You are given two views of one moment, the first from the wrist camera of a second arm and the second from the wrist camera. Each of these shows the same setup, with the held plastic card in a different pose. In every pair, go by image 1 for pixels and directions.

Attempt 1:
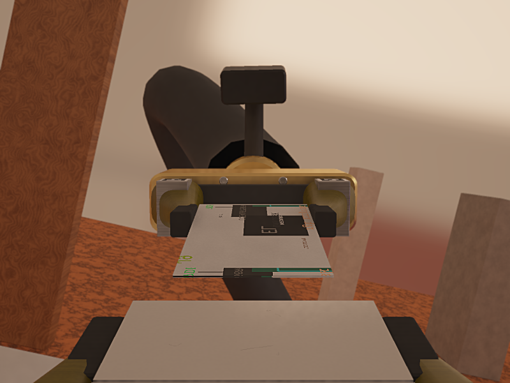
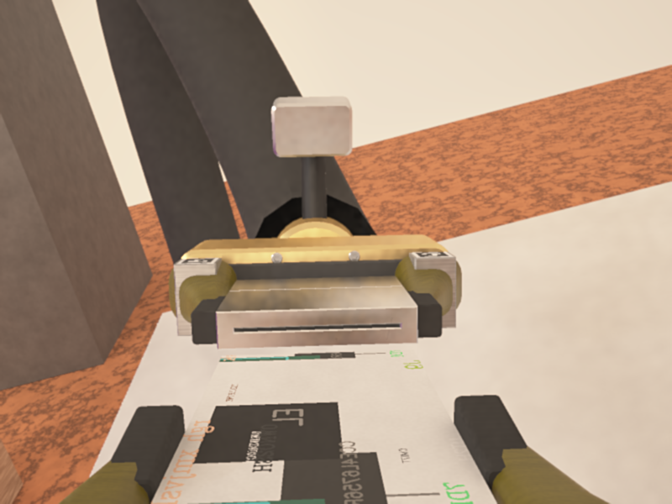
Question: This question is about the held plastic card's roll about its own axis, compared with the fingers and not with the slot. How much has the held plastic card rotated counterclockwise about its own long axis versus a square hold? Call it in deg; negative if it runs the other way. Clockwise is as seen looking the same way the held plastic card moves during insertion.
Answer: 0.0

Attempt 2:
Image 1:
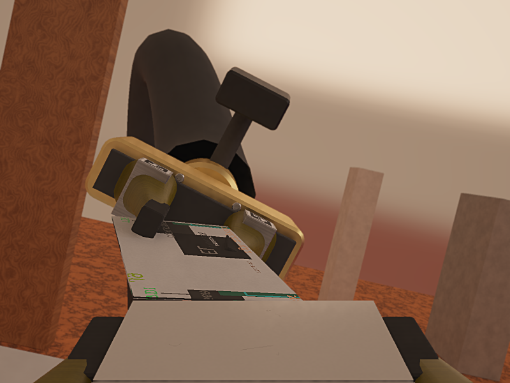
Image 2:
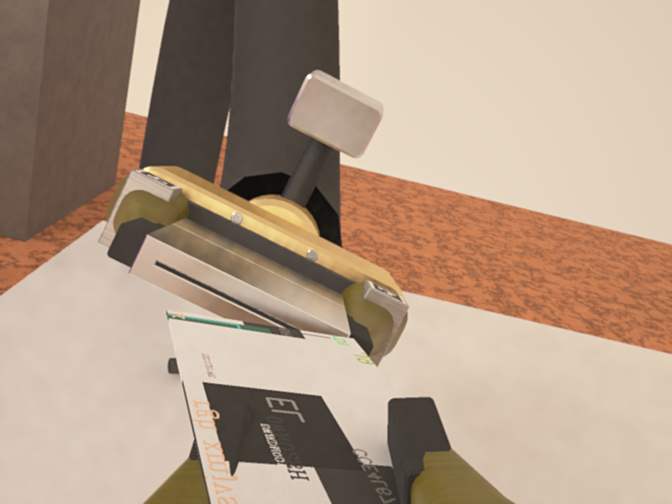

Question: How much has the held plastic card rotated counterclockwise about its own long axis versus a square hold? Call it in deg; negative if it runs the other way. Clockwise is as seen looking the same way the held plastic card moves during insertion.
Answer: -18.3
